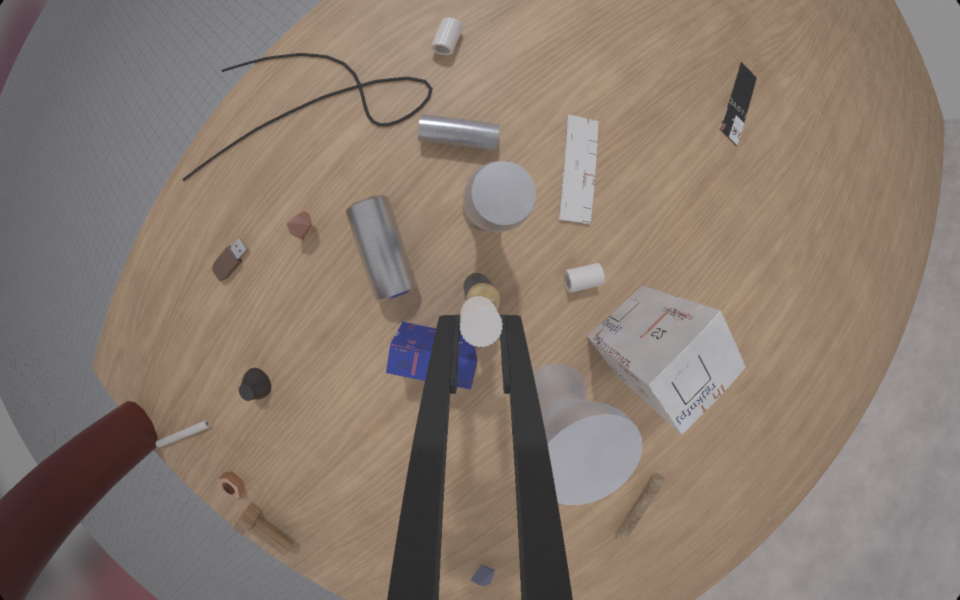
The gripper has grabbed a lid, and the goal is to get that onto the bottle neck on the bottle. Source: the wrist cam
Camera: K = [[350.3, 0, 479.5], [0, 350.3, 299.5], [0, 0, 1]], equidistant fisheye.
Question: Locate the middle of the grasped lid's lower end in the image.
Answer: [478, 313]
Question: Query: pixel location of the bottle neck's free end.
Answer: [487, 308]
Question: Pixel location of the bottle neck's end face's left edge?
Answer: [476, 308]
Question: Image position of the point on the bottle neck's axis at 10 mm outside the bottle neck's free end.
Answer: [489, 312]
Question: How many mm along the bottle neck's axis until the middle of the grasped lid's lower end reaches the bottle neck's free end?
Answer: Unclear when looking along the axis: roughly 0 to 15 mm. A look from the side would settle it.
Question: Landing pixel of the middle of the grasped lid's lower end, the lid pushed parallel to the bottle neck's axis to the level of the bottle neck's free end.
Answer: [476, 308]
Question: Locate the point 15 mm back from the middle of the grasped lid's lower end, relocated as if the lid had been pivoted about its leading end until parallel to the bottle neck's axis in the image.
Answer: [481, 321]
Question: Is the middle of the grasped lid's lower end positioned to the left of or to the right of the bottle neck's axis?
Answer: left
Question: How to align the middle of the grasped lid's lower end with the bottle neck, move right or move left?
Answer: right
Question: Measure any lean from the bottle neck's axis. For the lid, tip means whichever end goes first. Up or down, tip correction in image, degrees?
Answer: Up 1.7°
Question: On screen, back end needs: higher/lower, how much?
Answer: Lower, 1.7°
